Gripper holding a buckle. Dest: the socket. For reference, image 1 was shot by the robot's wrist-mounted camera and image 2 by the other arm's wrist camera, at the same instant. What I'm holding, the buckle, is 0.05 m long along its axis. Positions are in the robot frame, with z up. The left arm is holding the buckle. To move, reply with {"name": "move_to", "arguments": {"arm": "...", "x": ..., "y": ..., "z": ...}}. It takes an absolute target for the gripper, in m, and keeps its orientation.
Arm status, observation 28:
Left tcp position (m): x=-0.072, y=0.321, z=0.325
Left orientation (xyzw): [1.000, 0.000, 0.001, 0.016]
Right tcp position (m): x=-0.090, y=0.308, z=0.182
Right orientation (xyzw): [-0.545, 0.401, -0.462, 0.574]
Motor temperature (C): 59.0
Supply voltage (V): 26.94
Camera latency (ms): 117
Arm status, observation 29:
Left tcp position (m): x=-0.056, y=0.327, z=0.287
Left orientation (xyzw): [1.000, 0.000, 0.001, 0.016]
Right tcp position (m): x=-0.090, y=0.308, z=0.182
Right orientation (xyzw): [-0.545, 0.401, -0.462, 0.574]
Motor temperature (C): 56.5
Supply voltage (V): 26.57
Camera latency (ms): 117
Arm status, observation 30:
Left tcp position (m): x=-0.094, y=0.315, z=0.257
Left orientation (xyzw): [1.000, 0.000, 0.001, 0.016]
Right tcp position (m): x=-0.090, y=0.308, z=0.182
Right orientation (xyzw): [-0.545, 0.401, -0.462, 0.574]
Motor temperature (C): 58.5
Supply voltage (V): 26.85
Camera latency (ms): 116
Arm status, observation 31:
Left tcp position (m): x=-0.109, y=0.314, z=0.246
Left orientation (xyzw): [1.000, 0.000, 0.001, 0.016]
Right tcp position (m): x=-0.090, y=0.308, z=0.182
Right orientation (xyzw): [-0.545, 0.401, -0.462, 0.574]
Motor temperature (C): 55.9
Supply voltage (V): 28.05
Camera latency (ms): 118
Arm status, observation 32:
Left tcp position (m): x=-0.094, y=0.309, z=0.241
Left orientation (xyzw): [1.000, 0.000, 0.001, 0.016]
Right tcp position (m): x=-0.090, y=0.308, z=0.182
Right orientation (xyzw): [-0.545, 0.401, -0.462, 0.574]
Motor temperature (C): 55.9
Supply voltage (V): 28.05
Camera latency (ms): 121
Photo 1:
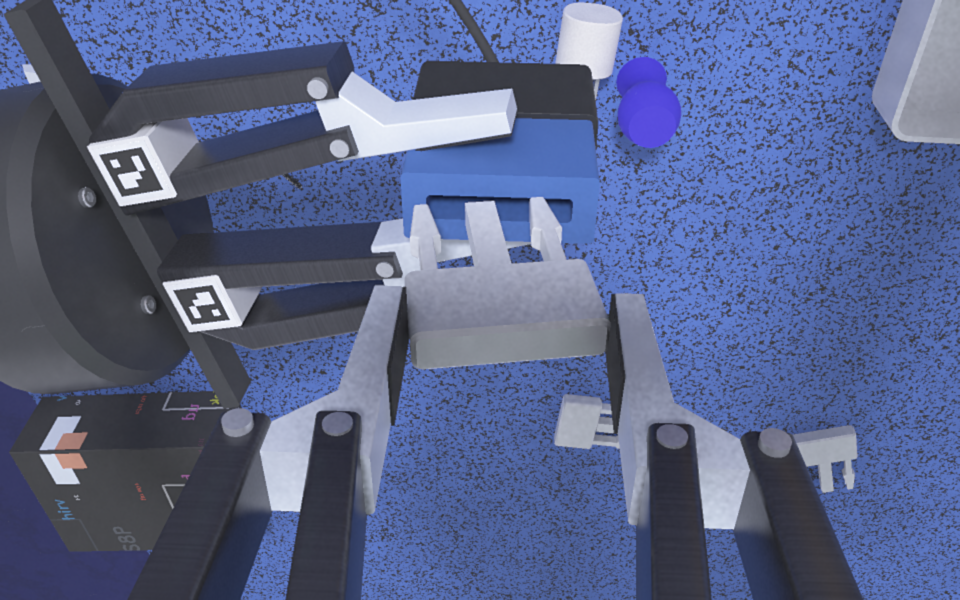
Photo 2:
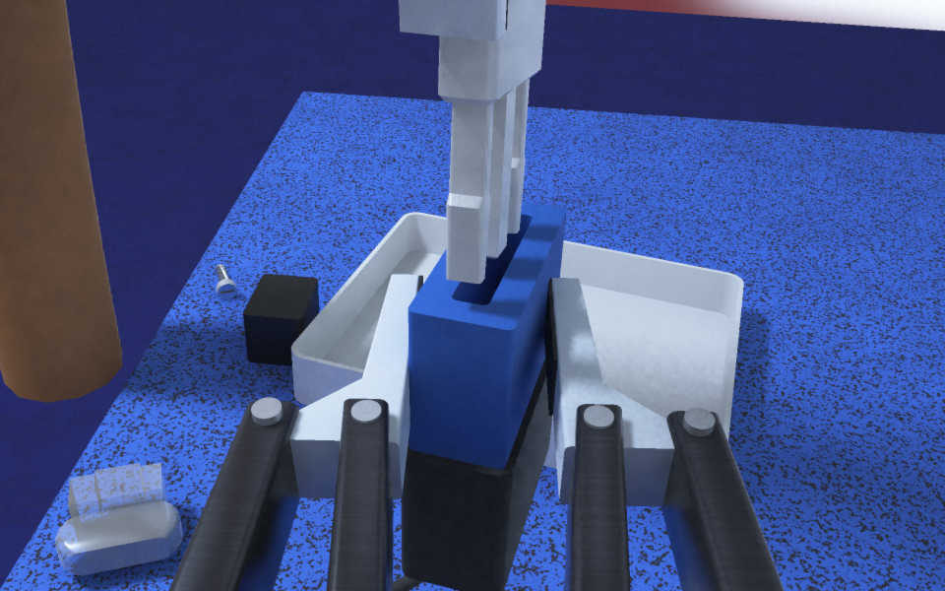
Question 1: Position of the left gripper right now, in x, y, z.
x=-0.094, y=0.309, z=0.241
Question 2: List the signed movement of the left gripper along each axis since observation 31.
x=0.015, y=-0.005, z=-0.005
